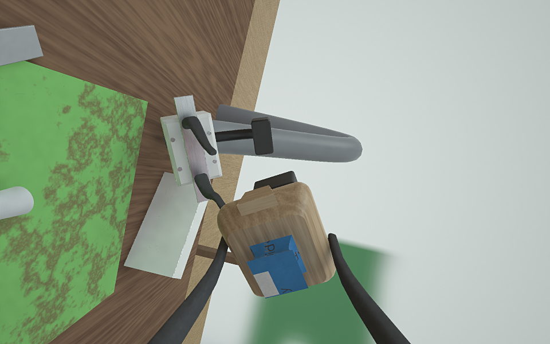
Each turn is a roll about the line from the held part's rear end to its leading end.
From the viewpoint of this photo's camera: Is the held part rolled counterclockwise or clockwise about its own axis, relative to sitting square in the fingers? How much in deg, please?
counterclockwise, 19.5 degrees
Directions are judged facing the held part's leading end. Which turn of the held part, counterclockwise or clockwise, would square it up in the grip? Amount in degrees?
counterclockwise, 19.5 degrees
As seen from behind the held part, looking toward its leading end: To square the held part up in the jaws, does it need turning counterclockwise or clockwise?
clockwise
